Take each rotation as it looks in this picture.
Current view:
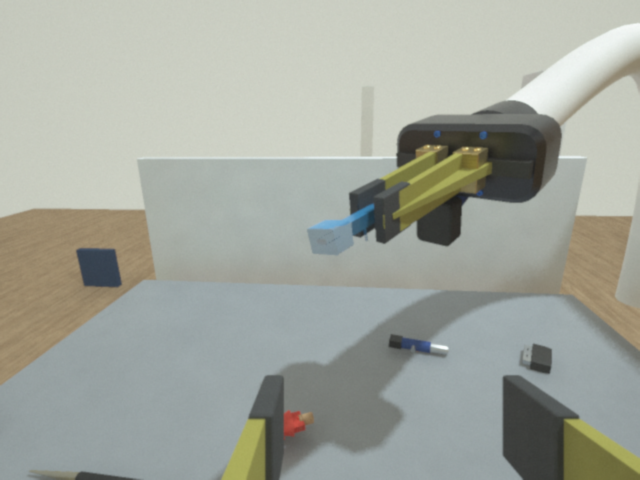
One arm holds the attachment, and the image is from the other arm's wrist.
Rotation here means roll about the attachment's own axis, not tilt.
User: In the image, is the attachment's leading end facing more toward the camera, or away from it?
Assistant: toward
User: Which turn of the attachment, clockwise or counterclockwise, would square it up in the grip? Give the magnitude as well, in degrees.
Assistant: clockwise, 10°
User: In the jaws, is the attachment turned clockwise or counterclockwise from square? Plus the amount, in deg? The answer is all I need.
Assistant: counterclockwise, 10°
